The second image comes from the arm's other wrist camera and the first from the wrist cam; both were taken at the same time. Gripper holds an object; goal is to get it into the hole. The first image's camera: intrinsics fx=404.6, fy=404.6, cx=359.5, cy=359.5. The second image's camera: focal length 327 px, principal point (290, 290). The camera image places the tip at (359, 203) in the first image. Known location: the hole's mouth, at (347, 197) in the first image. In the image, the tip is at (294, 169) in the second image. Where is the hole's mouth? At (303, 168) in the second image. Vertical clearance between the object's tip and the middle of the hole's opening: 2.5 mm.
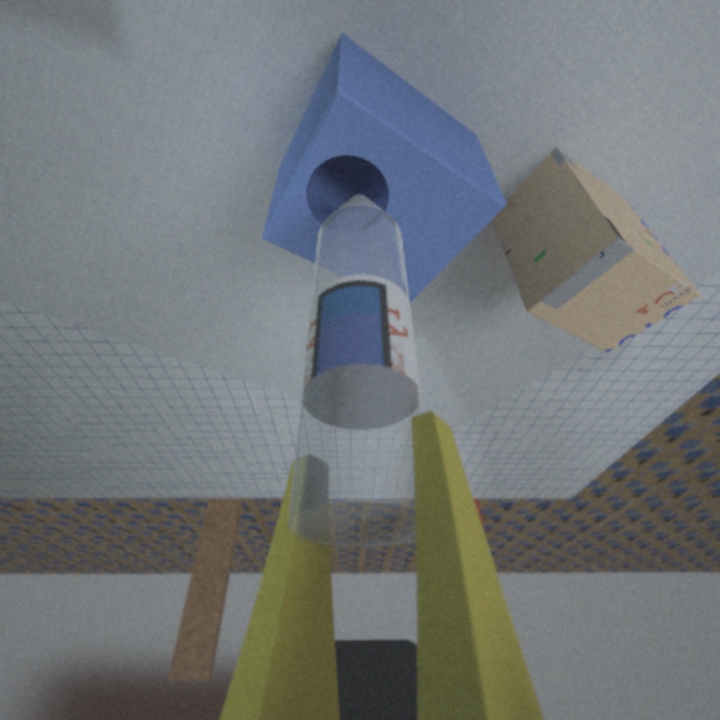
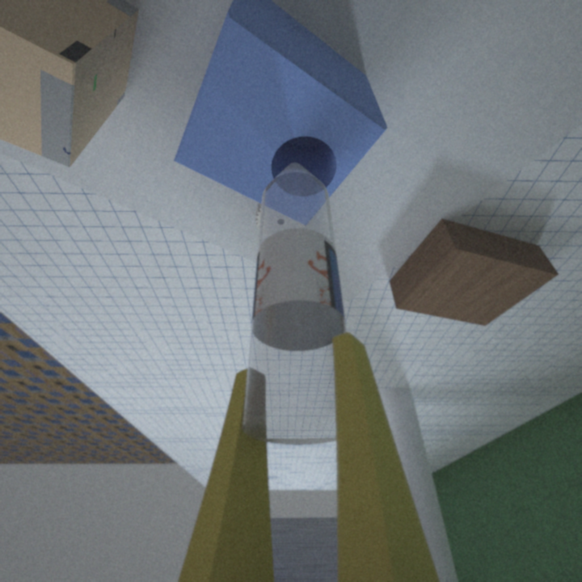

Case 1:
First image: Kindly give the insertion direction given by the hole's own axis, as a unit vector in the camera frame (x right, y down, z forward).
[-0.01, -0.78, 0.63]
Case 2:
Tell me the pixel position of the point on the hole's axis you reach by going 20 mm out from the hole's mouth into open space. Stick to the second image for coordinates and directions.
(305, 193)
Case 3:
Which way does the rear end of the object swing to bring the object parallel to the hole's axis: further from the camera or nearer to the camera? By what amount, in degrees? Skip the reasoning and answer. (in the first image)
0°
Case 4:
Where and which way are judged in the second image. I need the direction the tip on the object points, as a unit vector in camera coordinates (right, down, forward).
[-0.01, -0.78, 0.63]
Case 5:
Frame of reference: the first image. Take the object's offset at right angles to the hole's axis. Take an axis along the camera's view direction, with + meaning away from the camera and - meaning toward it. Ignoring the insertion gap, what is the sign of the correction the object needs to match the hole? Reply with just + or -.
-
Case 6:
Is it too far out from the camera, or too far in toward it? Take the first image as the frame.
Too far out from the camera, 0.9 mm.
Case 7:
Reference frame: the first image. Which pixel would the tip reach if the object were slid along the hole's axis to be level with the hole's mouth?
(359, 199)
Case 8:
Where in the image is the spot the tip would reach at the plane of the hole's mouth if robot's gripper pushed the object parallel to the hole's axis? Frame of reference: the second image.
(294, 166)
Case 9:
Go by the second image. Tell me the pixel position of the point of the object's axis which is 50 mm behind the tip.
(296, 244)
